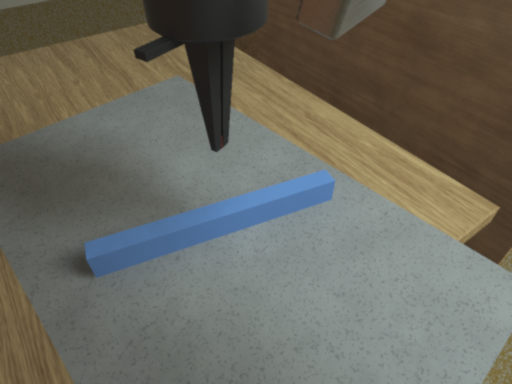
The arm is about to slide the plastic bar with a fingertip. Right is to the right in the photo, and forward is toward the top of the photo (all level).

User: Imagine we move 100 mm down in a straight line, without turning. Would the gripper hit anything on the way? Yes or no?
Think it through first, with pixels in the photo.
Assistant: Path of the gripper's tip: (220, 147) to (226, 219)
Height above the table: 102 mm to 2 mm
After 73 mm, a finger hits the plastic bar at (223, 200).
Answer: Yes
